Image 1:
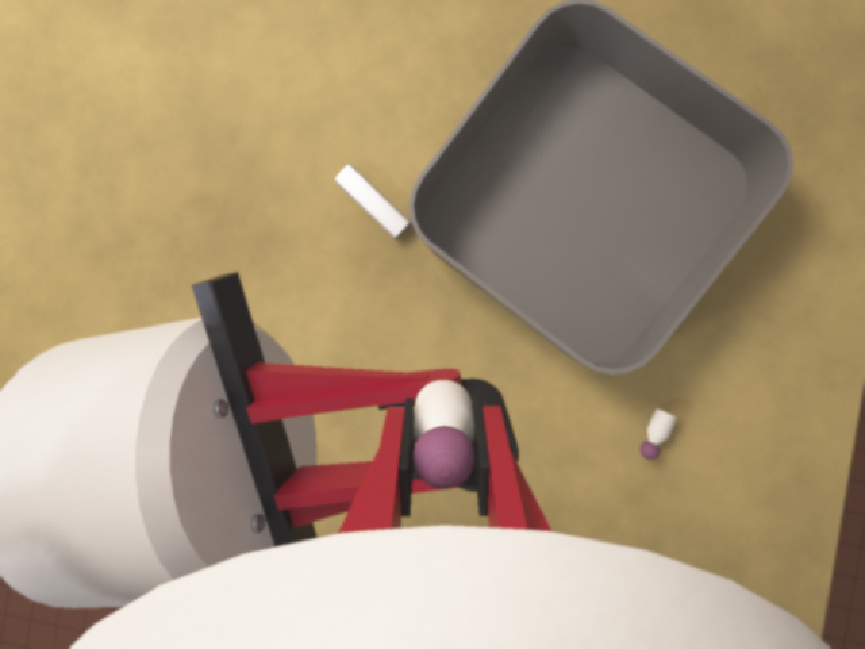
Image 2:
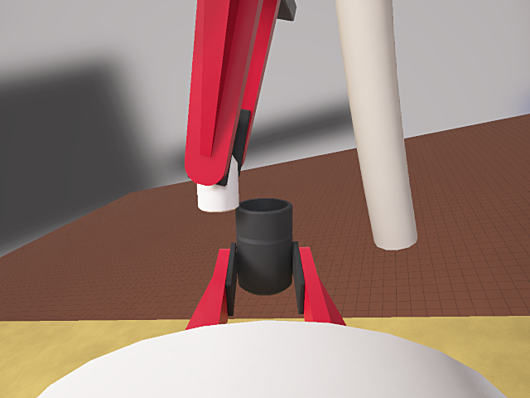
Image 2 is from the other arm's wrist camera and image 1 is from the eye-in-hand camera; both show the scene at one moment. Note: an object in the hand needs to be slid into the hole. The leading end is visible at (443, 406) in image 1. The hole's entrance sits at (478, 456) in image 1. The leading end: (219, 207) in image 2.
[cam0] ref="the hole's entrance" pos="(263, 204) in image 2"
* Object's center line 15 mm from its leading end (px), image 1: (443, 435)
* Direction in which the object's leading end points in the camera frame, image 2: [0.01, 0.97, 0.23]
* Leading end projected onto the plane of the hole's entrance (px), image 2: (219, 209)
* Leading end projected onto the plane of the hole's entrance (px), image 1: (443, 404)
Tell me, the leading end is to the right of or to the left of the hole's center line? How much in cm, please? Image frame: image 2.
1.40 cm left
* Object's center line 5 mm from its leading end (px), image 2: (218, 191)
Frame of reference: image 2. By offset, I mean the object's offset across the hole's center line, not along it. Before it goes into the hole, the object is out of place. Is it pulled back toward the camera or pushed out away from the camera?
Pulled back
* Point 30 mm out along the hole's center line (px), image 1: (489, 537)
